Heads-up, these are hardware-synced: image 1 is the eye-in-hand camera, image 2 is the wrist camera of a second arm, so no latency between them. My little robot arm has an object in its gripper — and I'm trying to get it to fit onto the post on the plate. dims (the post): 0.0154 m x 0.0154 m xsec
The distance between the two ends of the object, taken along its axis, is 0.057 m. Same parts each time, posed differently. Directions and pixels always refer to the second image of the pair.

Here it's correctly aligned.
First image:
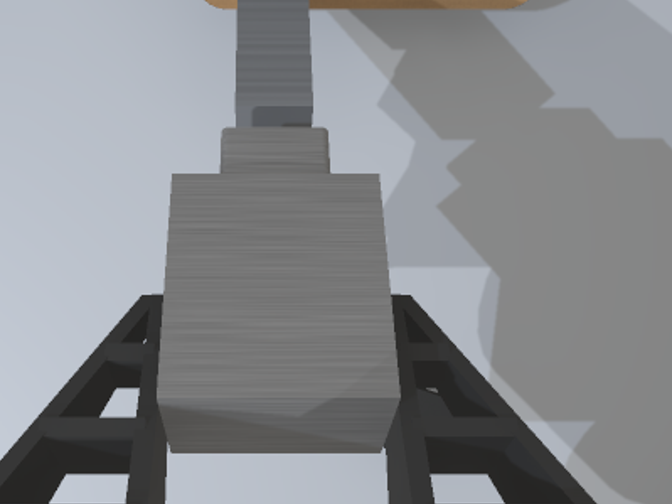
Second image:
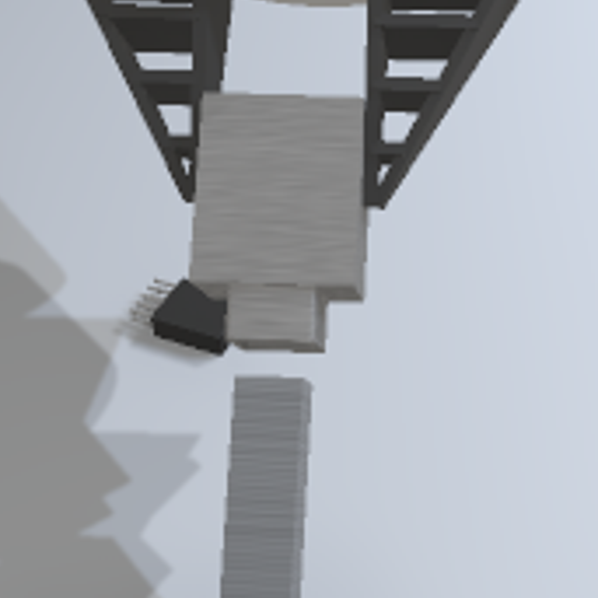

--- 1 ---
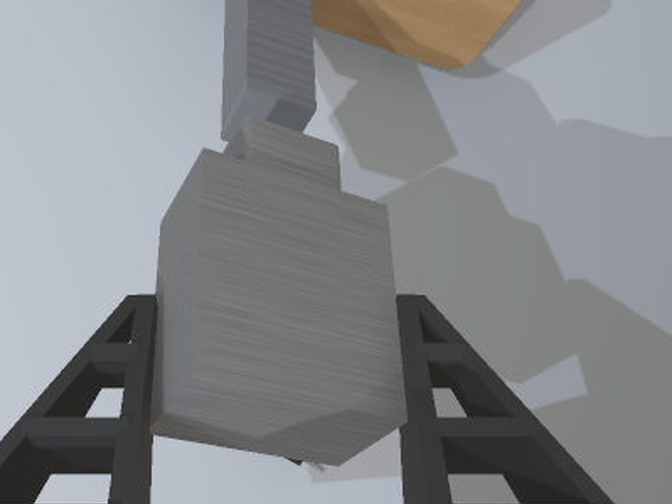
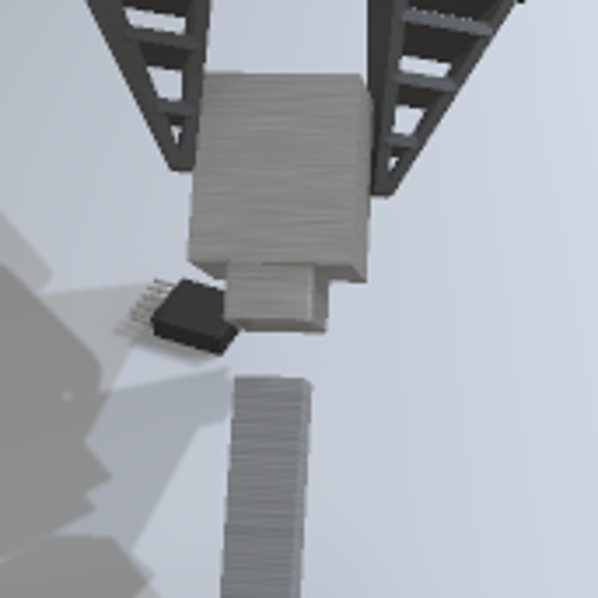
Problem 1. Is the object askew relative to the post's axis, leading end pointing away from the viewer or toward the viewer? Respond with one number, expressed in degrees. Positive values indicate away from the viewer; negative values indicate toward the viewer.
0

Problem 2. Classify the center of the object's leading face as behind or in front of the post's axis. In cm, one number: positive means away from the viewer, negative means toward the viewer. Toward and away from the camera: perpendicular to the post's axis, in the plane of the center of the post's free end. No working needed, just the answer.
-0.2

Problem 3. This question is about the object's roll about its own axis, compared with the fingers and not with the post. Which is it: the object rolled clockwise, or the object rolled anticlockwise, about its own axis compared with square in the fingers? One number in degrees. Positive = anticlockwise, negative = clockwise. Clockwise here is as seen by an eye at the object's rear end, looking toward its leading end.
-25

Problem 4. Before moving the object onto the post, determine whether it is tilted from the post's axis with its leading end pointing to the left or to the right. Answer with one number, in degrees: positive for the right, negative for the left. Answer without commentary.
0

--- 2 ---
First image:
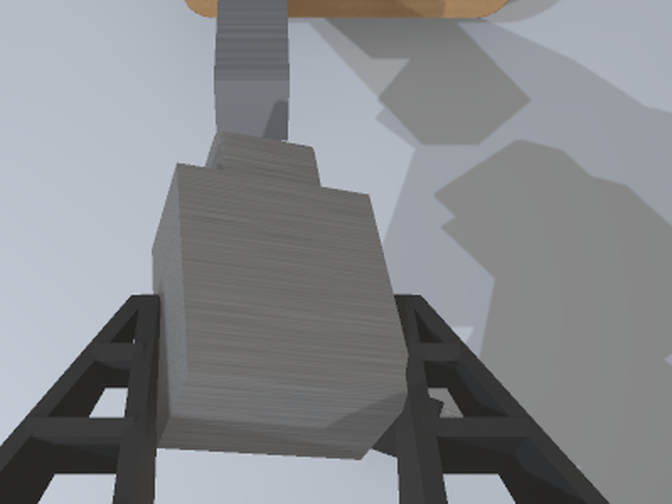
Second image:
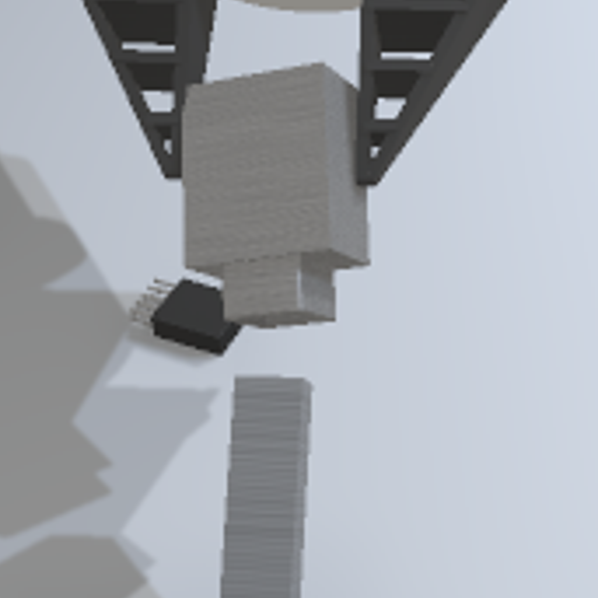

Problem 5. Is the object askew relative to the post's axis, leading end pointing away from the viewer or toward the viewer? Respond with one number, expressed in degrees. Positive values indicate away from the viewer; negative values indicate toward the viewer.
-1

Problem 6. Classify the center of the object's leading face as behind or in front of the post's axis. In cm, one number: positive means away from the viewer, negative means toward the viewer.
0.4

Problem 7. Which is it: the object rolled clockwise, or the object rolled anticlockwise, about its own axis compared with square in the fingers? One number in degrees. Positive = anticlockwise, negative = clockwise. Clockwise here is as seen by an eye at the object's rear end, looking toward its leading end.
-17

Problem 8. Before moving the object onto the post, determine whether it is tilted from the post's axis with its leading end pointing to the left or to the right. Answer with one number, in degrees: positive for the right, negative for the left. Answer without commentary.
5
